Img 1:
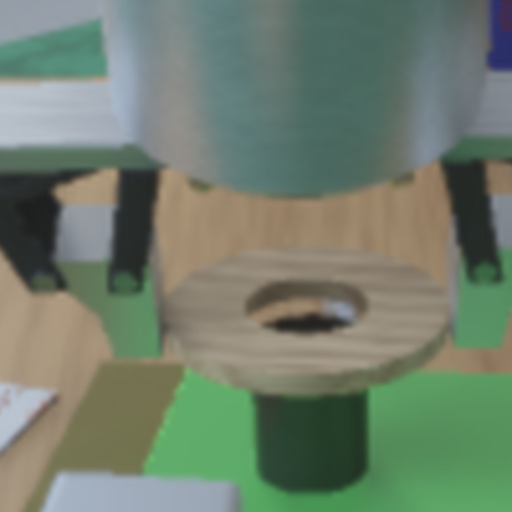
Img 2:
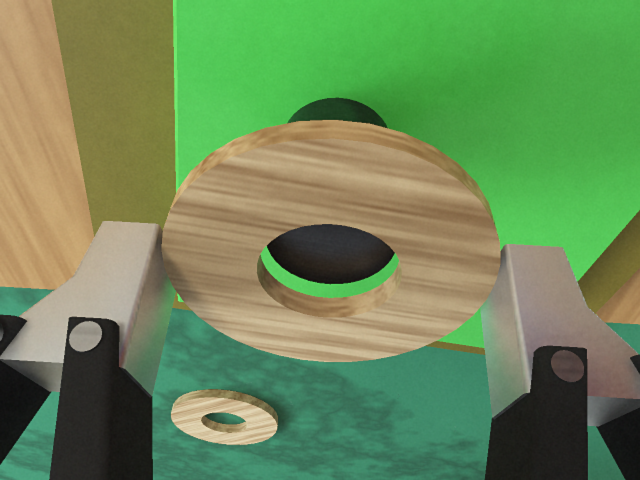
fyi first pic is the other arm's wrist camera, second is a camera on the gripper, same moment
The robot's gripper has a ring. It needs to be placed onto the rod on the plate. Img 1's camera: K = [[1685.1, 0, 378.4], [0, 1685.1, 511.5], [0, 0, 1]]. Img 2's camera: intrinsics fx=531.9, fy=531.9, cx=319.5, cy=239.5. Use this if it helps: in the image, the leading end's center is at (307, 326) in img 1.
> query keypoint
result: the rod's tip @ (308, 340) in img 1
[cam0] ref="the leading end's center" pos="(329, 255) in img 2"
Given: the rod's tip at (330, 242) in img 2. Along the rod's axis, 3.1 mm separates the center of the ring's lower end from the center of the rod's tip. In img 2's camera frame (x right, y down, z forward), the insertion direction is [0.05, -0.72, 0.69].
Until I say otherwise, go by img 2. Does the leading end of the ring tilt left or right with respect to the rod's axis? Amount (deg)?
0 deg
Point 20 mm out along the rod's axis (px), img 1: (305, 249)
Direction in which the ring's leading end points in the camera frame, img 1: [0.00, 0.83, 0.55]
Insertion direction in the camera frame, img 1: [0.01, 0.83, 0.55]
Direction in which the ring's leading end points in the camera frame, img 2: [0.05, -0.72, 0.69]
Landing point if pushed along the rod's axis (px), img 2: (330, 242)
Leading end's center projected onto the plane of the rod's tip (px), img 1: (308, 340)
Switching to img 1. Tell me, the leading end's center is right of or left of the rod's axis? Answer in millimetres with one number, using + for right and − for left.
-0.1
